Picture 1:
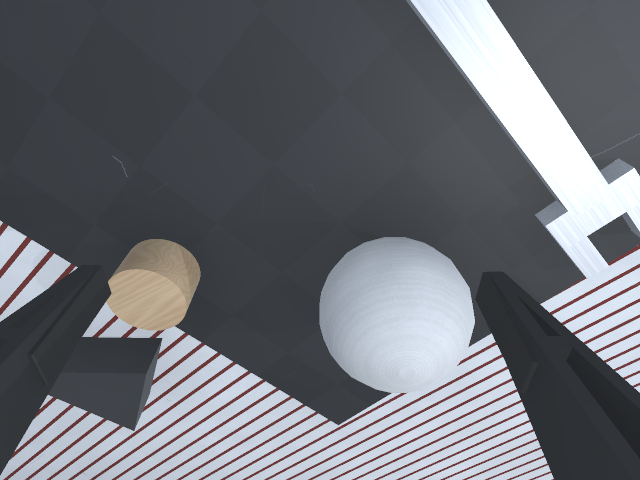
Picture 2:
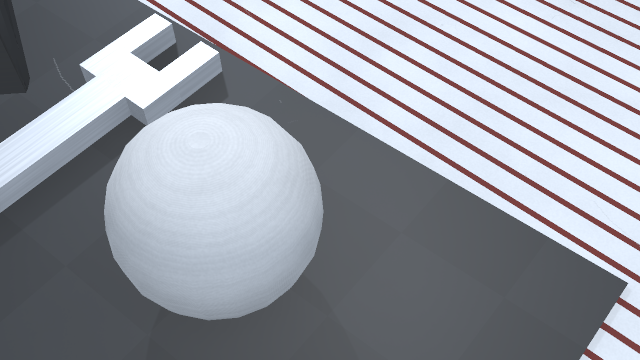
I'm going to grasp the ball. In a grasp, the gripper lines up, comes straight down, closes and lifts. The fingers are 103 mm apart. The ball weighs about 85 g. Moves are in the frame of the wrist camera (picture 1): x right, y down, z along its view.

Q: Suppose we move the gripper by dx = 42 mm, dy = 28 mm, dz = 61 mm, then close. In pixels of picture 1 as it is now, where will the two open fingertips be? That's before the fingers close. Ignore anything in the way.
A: [281, 330] and [521, 334]

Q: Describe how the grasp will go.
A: It's held firmly, and lifts cleanly.
